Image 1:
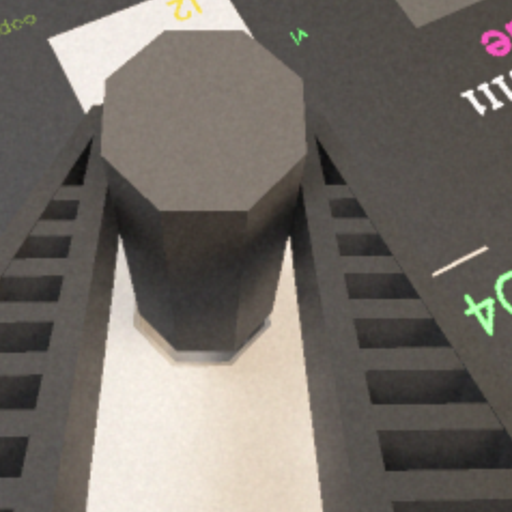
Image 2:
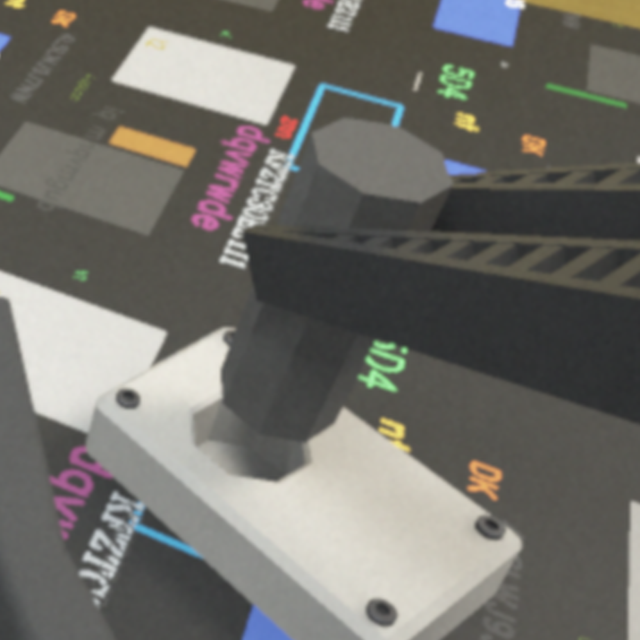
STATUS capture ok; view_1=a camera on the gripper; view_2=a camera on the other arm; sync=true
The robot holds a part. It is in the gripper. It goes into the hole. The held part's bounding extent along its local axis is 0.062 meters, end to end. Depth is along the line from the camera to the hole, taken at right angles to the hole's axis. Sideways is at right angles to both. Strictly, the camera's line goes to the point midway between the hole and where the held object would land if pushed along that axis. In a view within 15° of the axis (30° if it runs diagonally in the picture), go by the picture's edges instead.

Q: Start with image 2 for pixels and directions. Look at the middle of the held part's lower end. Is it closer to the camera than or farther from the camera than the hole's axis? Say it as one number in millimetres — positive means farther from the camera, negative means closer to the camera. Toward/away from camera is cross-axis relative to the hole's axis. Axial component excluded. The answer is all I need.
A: -0.5

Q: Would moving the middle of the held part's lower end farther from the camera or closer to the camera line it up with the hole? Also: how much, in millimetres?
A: farther, 0.5 mm

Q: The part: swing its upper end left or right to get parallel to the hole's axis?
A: left

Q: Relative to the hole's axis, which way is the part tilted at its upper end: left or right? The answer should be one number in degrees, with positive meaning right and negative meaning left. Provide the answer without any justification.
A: 3.0

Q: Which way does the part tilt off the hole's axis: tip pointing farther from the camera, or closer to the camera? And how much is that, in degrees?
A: farther, 1.7°

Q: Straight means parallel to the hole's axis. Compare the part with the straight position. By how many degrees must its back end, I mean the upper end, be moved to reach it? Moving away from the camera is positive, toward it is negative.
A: +1.7°
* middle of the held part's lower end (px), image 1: x=205, y=285
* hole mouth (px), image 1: x=202, y=298
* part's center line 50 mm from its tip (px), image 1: x=204, y=161
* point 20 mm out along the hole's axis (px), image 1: x=201, y=256
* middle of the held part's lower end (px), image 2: x=275, y=397
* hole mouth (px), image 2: x=249, y=435
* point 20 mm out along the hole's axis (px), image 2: x=272, y=366
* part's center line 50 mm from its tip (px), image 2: x=358, y=210
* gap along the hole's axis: 13.1 mm
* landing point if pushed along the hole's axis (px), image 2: x=260, y=441
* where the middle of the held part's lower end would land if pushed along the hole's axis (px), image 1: x=205, y=311
